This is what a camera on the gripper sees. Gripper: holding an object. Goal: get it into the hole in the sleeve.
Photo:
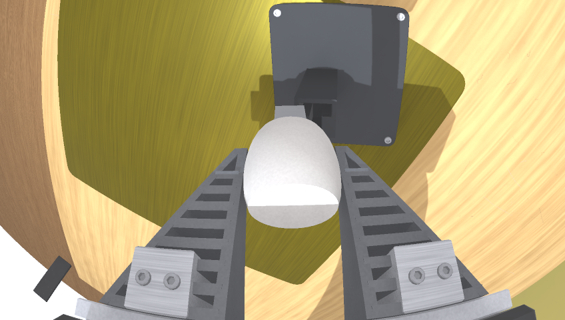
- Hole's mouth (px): [315, 118]
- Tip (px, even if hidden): [289, 118]
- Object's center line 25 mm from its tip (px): [290, 145]
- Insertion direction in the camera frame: [0.19, -0.55, 0.82]
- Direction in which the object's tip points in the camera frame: [0.01, -0.54, 0.84]
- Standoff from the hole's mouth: 1.3 mm
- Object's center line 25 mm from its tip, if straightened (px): [279, 145]
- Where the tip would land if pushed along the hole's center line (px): [290, 116]
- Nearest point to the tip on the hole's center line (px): [315, 119]
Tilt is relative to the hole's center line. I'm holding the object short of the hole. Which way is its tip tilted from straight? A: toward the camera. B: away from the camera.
B
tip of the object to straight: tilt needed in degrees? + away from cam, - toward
-3°
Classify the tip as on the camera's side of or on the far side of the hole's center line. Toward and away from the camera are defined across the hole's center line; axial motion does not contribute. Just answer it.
Far side
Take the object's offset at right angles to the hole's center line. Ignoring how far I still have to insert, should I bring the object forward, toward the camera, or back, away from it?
I should bring it forward.
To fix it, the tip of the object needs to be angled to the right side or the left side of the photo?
It needs to be angled to the right side.
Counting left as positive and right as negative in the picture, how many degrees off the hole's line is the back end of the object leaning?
-10°
